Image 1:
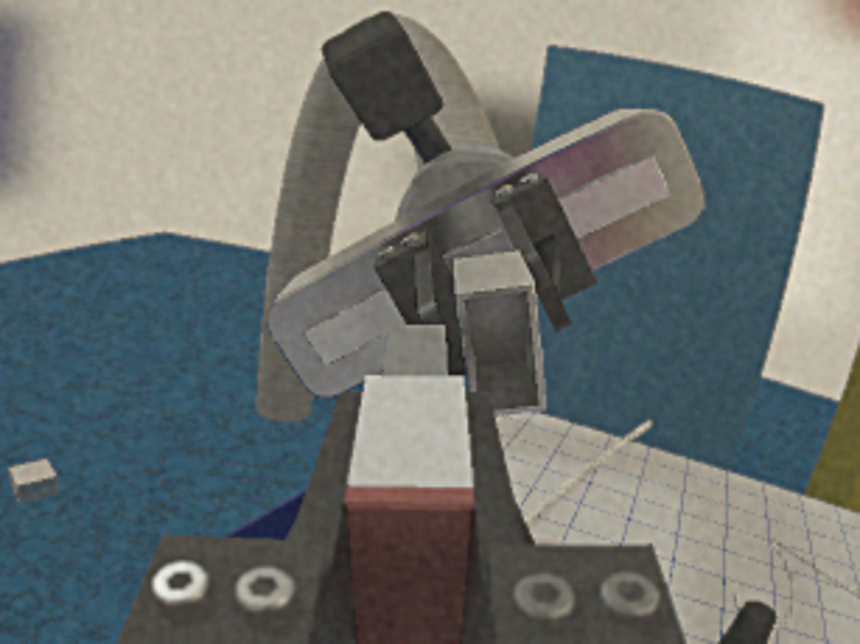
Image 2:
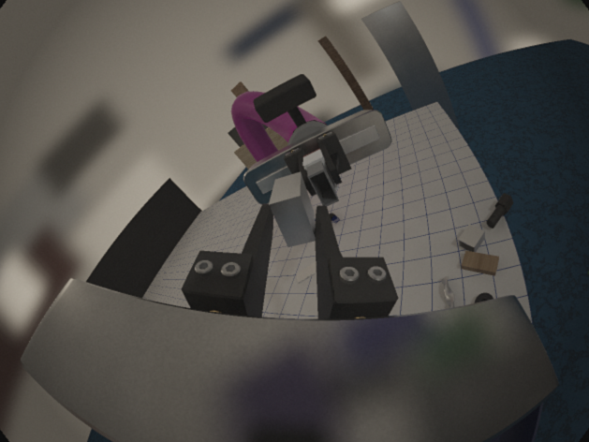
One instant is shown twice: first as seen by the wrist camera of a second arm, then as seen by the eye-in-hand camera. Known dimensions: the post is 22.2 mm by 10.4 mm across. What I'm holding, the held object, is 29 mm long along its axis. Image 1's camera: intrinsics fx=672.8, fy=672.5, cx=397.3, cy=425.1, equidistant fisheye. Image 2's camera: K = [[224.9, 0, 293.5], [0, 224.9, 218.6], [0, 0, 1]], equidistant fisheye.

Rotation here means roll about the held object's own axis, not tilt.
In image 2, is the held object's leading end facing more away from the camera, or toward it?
away
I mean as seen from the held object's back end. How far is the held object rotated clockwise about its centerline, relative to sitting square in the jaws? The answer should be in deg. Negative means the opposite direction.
-20
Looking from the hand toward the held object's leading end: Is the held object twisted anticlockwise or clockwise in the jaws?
anticlockwise
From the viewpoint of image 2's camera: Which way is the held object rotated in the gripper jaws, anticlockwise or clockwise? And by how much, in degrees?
anticlockwise, 20°
